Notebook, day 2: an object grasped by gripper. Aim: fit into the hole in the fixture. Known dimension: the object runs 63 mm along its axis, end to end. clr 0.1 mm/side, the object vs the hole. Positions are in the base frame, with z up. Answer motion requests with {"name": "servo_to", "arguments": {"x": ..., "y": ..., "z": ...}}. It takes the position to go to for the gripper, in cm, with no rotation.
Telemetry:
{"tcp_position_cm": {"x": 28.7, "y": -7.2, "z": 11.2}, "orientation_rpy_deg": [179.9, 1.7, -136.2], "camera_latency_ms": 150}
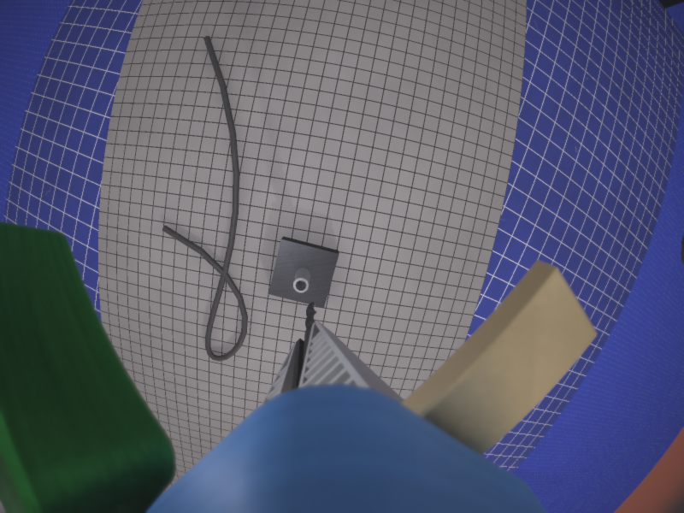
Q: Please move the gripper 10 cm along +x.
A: {"name": "servo_to", "arguments": {"x": 38.7, "y": -7.2, "z": 11.2}}
